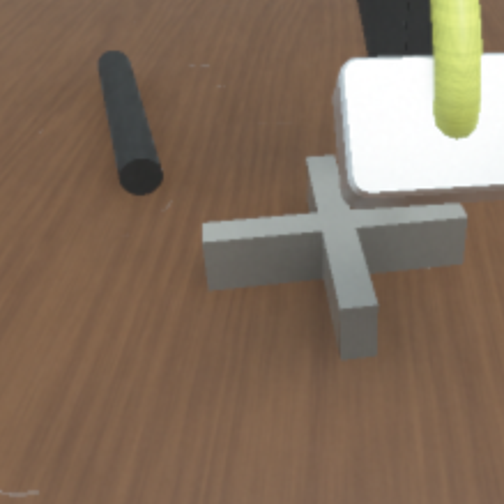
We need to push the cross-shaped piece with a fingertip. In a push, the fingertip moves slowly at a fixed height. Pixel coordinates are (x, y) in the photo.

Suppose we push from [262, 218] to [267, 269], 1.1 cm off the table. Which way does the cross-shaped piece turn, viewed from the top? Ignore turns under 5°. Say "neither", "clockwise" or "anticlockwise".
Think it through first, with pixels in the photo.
In the photo, it goes mostly down.
The center of mass is at [336, 244]. Projected to the push's height, it's at [337, 248].
The push's line passes left of the center of mass.
Pushing down, left of the center of mass, turns it counterclockwise.
Answer: anticlockwise
